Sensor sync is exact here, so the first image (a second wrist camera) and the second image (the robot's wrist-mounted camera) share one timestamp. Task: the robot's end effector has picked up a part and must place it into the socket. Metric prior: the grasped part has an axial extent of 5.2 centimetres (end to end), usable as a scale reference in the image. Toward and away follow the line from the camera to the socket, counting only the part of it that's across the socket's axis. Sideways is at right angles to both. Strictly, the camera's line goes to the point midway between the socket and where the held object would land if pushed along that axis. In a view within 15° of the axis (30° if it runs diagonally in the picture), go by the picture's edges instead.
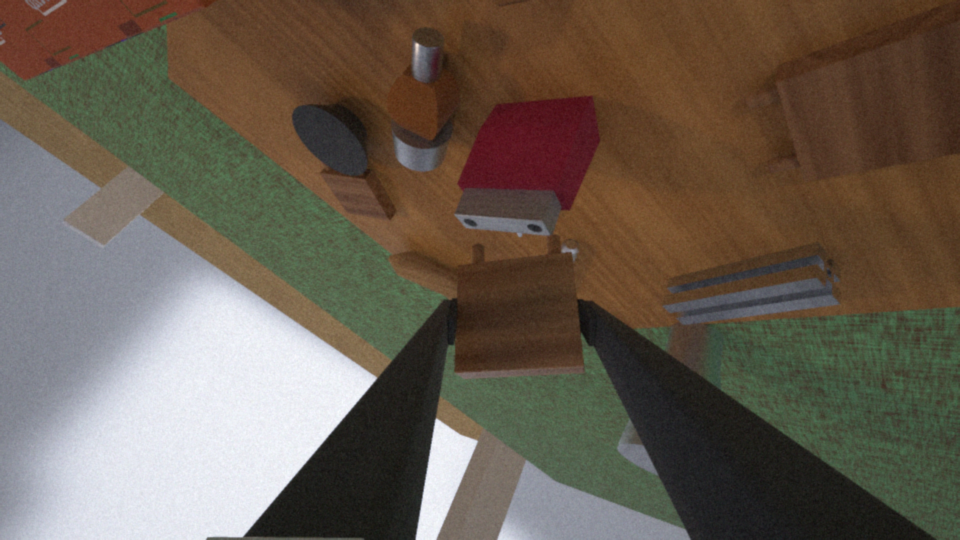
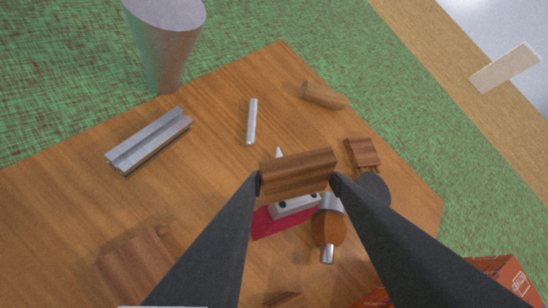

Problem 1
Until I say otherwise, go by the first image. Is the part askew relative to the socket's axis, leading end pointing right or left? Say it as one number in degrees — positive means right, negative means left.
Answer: -18

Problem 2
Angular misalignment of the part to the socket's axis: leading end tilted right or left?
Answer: left

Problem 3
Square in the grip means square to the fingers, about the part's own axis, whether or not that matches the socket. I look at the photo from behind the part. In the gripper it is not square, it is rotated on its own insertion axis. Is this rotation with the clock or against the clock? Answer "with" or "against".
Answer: against

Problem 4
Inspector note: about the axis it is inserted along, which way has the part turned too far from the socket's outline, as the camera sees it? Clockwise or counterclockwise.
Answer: clockwise

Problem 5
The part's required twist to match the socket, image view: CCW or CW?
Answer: CCW

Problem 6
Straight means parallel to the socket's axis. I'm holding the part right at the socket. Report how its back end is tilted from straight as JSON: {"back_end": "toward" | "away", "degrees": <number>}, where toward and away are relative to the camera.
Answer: {"back_end": "toward", "degrees": 9}

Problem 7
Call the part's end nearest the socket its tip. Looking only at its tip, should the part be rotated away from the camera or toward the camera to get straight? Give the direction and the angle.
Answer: Toward the camera, 9°

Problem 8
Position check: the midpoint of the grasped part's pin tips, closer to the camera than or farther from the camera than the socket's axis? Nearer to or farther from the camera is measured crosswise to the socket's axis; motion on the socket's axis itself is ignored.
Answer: closer

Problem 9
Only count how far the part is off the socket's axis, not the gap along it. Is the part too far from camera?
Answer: No
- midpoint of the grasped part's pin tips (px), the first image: (514, 241)
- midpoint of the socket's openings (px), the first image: (501, 225)
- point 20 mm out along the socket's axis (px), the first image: (485, 269)
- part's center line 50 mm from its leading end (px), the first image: (519, 368)
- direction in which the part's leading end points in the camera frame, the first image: [0.01, -0.90, 0.45]
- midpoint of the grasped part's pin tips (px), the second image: (292, 196)
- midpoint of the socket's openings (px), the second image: (298, 199)
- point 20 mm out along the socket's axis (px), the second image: (309, 186)
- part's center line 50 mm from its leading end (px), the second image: (298, 162)
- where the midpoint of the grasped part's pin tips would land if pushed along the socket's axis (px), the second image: (289, 200)
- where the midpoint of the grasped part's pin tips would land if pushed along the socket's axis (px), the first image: (519, 228)
